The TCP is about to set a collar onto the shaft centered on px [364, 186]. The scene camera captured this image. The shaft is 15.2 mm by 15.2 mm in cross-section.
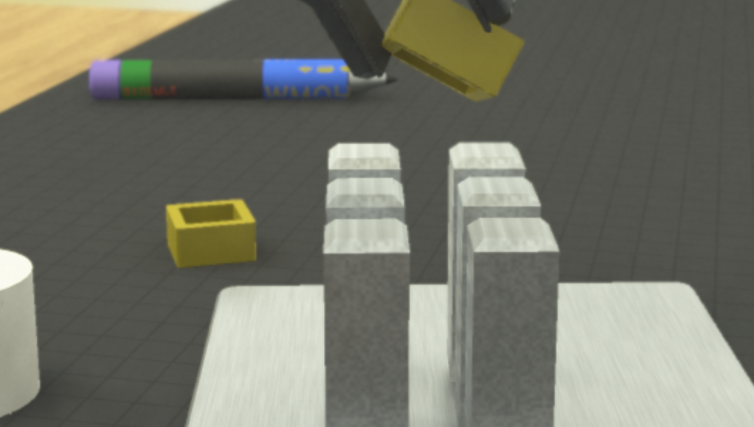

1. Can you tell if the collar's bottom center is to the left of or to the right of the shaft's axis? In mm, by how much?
Right, 13 mm
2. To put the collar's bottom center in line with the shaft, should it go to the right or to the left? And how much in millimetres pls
Left, 13 mm
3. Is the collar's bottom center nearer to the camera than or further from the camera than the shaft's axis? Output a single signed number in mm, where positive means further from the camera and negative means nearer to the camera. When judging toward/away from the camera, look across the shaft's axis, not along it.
-9
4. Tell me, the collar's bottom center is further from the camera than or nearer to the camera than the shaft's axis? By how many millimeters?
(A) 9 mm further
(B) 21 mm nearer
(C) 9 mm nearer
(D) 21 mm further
C
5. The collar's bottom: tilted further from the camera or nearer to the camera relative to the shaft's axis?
Nearer
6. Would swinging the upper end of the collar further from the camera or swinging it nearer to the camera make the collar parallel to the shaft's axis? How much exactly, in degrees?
Nearer, 19.0°
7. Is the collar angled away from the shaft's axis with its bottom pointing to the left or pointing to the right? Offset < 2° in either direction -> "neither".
Left
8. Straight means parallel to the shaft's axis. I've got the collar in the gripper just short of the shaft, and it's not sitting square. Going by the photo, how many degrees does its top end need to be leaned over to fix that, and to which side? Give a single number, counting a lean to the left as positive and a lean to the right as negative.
27.9°
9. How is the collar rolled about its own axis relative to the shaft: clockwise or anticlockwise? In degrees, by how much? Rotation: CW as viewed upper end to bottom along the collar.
Anticlockwise, 0.5°
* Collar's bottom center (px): [434, 72]
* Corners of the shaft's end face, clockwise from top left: [337, 178], [392, 177], [393, 194], [336, 194]
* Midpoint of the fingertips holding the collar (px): [438, 42]
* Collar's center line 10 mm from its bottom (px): [459, 25]
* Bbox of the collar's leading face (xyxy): [376, 38, 495, 102]
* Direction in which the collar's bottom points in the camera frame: [-0.47, 0.88, -0.06]
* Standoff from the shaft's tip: 25 mm
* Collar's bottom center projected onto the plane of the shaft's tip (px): [433, 200]
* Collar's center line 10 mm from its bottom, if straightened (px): [434, 19]
